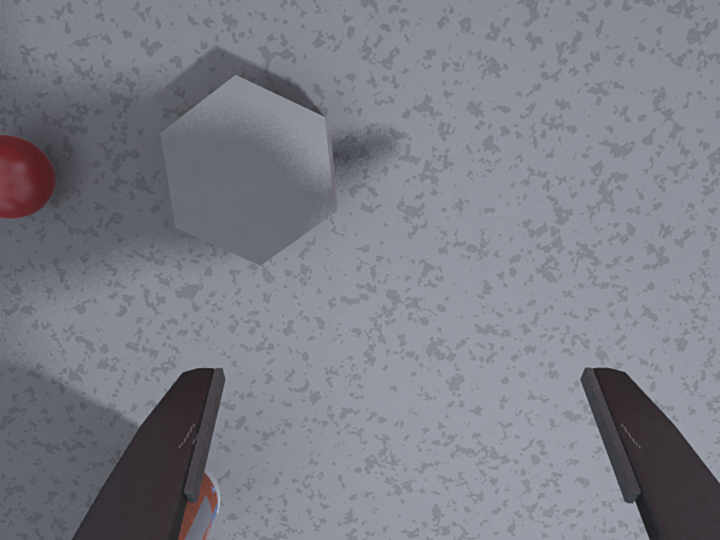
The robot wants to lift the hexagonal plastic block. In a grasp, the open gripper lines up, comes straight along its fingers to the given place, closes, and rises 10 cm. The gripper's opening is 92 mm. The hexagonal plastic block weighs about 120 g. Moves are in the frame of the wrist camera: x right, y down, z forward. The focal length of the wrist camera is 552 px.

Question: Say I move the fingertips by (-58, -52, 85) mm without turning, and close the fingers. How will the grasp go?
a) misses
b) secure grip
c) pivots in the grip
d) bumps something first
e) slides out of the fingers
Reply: a

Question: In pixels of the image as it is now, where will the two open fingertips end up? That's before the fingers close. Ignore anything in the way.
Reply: (134, 207) and (357, 206)
